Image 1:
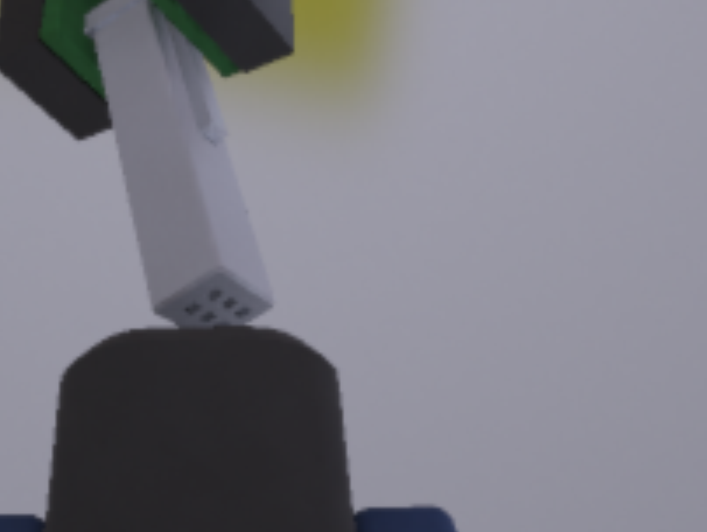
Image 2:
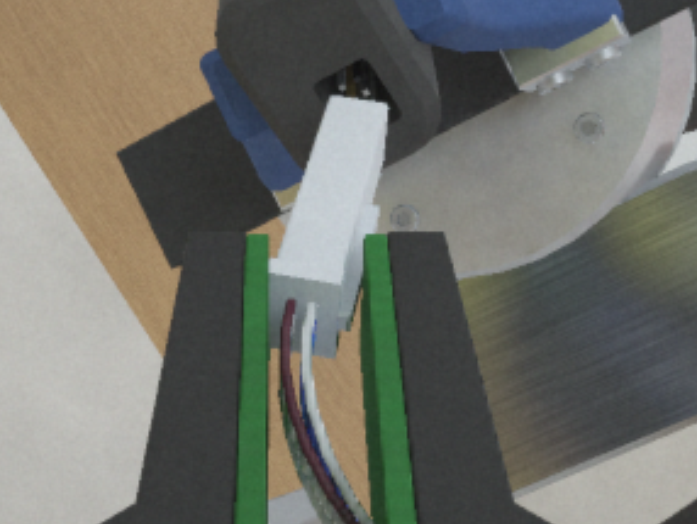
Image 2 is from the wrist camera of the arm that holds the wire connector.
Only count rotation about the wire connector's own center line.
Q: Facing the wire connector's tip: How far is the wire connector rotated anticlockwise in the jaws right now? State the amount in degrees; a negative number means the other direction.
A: +2
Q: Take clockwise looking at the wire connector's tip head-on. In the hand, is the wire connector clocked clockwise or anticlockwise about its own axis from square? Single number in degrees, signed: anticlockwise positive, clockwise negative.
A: +2
